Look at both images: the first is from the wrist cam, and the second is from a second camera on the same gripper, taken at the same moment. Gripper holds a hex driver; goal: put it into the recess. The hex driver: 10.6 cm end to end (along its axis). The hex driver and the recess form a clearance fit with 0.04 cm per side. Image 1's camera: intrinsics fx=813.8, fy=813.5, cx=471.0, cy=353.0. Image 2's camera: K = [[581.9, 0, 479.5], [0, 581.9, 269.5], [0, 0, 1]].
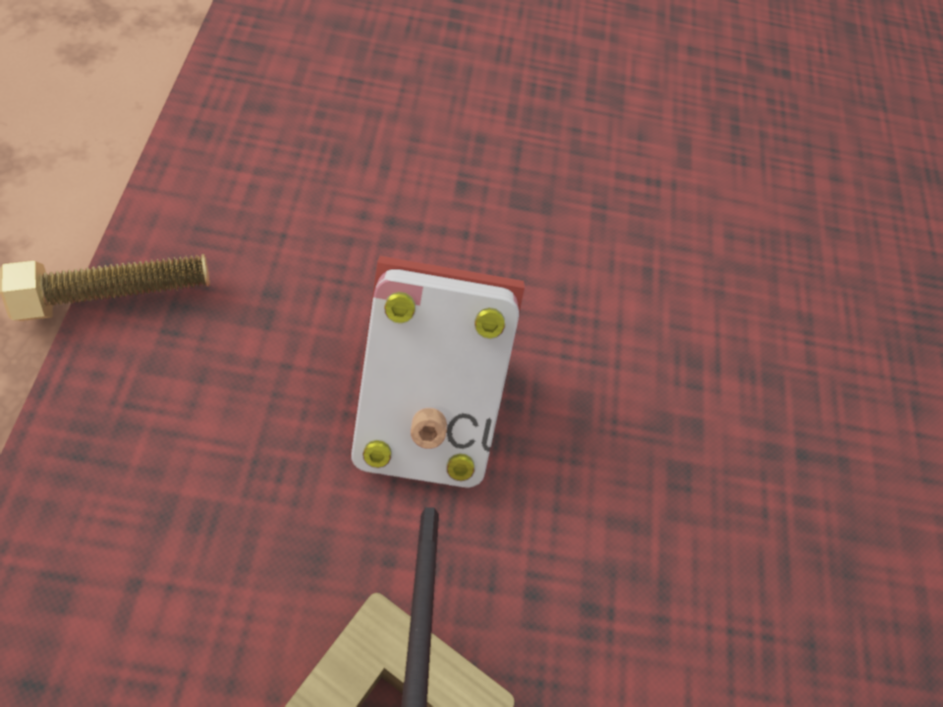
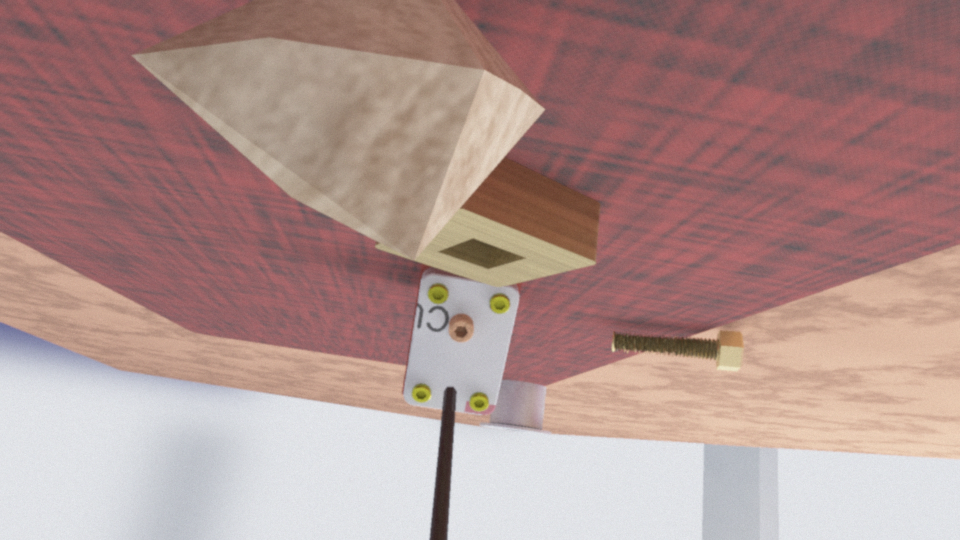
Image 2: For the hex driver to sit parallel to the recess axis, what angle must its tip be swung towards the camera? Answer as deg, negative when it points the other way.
-1

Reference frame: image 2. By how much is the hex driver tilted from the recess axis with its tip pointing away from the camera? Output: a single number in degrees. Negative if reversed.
-1

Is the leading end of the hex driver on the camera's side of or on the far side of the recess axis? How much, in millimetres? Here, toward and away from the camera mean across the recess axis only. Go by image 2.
Far side, 1.1 mm

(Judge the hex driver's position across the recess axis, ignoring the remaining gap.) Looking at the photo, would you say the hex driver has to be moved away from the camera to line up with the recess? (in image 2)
No

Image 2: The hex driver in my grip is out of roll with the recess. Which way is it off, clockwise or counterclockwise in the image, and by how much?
Counterclockwise, by 10°.

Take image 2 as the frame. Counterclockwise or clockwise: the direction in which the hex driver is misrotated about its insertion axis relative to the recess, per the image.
counterclockwise

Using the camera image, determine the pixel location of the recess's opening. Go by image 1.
(428, 434)

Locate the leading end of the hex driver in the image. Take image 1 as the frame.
(430, 513)

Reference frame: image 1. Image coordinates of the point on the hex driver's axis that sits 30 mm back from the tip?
(420, 633)

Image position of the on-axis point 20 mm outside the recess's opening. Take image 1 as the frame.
(421, 486)

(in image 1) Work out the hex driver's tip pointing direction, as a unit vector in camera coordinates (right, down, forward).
[0.00, -0.37, 0.93]

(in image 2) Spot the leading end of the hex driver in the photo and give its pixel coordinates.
(450, 390)

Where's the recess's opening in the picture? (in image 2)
(461, 331)

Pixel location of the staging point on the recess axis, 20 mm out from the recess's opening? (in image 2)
(459, 366)

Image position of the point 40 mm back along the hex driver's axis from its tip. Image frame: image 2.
(440, 517)

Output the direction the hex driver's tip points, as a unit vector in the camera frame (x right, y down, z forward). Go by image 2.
[0.00, -0.37, 0.93]

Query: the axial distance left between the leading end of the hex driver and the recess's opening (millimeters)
29.9 mm

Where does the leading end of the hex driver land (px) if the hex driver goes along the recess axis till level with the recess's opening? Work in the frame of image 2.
(453, 334)

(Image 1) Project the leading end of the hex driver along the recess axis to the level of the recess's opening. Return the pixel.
(438, 430)

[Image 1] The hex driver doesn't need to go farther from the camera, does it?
Yes, it does.

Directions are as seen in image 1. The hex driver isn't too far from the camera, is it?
No, it isn't.

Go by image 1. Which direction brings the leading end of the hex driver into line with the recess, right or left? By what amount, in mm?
Left, 2.0 mm

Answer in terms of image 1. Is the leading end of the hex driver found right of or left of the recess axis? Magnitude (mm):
Right, 2.0 mm
